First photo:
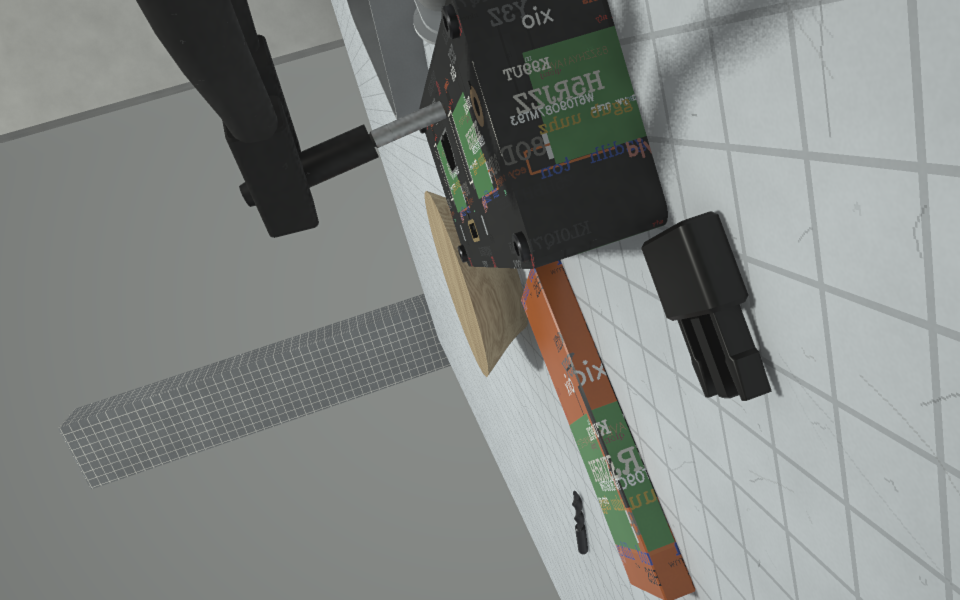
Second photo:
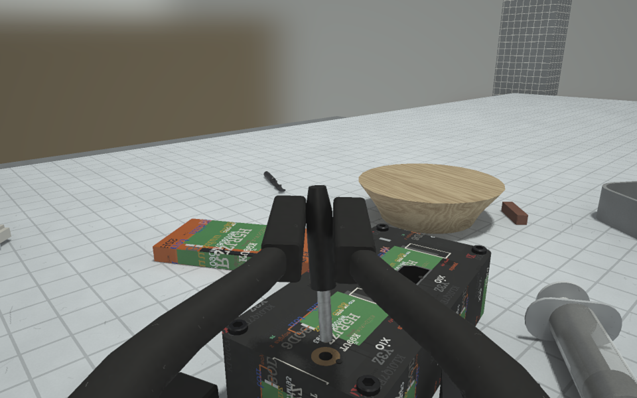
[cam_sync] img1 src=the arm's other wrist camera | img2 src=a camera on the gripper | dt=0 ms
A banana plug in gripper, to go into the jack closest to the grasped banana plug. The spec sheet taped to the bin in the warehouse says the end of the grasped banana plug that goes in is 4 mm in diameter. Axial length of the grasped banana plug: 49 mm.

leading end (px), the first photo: (445, 108)
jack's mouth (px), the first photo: (476, 106)
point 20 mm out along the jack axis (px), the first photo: (392, 131)
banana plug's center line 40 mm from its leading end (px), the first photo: (280, 180)
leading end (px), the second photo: (326, 340)
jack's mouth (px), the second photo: (325, 356)
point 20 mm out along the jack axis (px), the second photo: (325, 301)
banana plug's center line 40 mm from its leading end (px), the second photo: (319, 215)
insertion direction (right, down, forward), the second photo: [0.01, 0.95, 0.32]
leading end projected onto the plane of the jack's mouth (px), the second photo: (326, 360)
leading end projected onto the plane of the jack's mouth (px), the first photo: (476, 99)
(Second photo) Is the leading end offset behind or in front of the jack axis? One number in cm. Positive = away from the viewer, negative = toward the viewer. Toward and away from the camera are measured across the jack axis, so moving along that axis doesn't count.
-0.20
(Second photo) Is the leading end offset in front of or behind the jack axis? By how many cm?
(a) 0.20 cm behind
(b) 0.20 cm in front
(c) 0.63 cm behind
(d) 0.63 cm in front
b
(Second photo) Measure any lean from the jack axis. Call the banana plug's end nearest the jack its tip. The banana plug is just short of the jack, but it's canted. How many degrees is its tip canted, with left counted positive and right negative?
-3°
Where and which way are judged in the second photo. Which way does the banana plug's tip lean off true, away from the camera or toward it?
Toward
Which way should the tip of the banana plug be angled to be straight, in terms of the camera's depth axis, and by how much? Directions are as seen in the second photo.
Away from the camera, 6°
